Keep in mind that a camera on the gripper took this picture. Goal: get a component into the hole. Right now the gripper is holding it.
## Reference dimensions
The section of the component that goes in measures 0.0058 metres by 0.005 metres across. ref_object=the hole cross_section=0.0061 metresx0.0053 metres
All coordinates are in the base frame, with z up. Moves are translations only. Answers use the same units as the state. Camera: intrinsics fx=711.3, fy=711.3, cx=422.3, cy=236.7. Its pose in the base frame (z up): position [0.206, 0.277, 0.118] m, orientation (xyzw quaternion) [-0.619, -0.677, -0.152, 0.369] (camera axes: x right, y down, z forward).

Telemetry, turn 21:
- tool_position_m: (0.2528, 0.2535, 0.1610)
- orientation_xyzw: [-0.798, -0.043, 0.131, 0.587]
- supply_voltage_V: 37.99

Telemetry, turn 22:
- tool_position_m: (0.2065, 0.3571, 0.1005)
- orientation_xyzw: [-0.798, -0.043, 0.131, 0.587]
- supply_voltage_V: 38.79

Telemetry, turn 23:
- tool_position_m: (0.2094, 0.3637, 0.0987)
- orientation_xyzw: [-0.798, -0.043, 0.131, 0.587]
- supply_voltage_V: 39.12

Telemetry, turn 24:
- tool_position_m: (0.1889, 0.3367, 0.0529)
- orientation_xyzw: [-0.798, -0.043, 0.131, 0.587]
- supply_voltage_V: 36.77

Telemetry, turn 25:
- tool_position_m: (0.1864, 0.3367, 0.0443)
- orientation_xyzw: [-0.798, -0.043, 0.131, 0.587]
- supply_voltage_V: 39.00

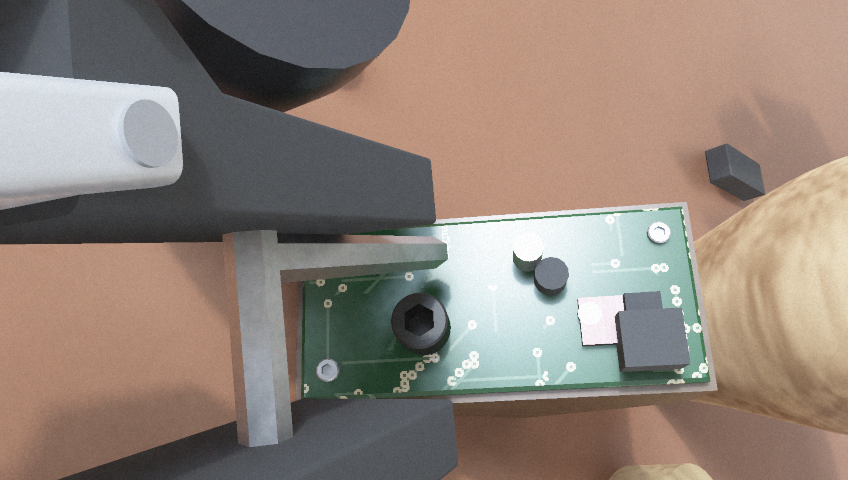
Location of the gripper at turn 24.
(0.1889, 0.3367, 0.0529)

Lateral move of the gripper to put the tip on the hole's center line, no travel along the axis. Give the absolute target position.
(0.1979, 0.3343, 0.0415)
